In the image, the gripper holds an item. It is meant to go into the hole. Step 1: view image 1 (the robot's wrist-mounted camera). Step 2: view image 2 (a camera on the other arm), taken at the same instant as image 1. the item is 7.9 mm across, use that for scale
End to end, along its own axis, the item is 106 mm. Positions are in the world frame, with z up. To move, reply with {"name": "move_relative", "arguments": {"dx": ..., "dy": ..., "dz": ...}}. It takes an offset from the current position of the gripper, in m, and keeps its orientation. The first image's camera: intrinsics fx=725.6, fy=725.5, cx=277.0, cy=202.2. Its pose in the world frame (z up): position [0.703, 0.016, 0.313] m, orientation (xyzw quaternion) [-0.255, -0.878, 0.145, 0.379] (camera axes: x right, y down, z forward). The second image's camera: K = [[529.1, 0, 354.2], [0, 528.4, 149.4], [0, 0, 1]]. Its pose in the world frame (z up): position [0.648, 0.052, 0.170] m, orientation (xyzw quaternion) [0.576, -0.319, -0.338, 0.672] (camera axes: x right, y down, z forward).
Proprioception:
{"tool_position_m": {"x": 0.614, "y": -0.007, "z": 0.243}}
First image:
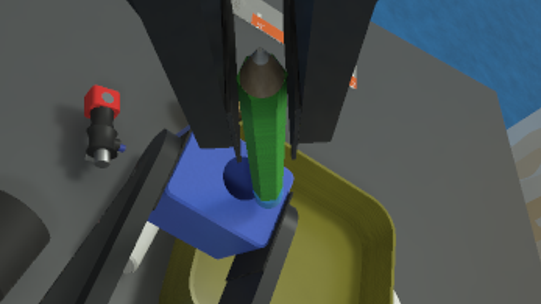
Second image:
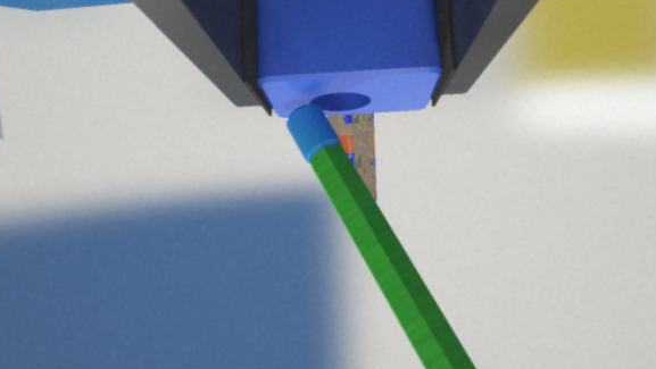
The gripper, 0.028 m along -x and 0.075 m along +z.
{"name": "move_relative", "arguments": {"dx": -0.028, "dy": 0.000, "dz": 0.075}}
